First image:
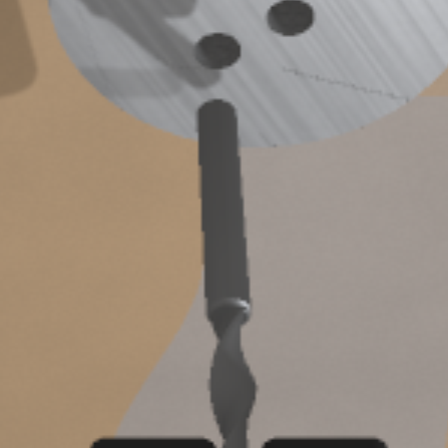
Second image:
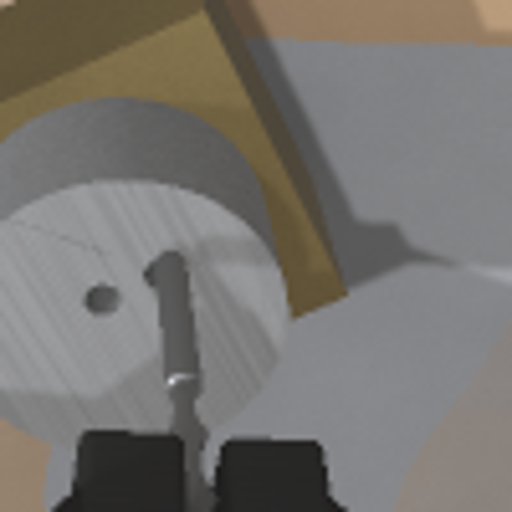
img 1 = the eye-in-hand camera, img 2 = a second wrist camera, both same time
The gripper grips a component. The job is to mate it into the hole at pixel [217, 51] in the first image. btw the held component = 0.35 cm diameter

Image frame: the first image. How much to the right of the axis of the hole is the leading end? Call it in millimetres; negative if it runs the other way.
-0.4
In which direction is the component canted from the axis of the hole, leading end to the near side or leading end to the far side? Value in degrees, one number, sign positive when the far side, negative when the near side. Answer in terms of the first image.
0
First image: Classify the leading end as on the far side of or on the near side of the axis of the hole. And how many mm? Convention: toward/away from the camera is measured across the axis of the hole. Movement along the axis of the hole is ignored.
far side, 3.8 mm
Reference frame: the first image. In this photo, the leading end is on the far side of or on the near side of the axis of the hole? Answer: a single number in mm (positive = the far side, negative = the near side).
3.8
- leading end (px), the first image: [216, 111]
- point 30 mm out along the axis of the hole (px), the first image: [234, 327]
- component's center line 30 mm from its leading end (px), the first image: [234, 401]
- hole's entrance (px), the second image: [163, 275]
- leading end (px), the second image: [170, 262]
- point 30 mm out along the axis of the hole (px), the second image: [180, 449]
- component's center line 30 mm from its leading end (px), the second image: [190, 441]
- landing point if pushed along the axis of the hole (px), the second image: [168, 245]
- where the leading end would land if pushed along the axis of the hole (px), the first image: [214, 84]
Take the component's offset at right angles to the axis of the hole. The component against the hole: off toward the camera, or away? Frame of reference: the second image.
toward the camera
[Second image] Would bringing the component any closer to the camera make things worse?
Yes
